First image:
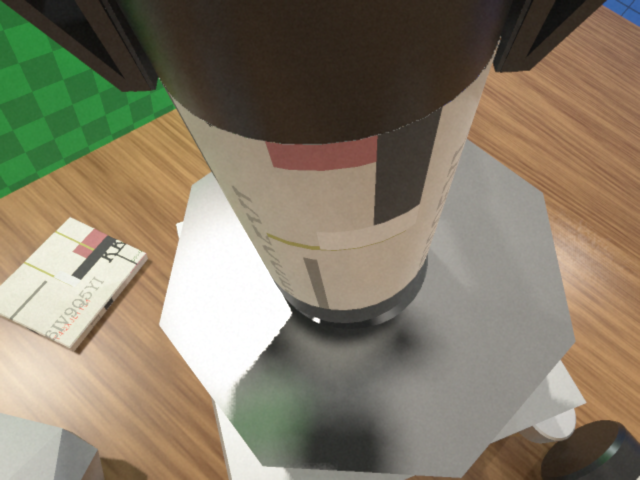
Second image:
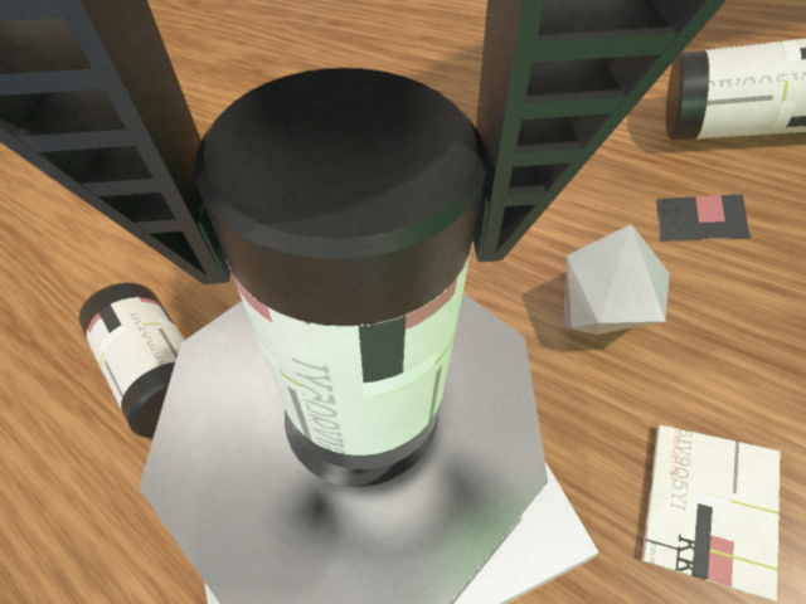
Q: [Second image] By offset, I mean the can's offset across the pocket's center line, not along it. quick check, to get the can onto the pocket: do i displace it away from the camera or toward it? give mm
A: toward the camera, 1.1 mm

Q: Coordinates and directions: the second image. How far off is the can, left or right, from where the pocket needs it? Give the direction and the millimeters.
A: 1.8 mm right

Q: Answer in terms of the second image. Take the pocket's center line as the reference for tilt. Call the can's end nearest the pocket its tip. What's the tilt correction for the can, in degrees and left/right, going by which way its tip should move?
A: 3° right

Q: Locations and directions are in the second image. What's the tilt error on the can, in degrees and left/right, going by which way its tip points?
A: 3° left
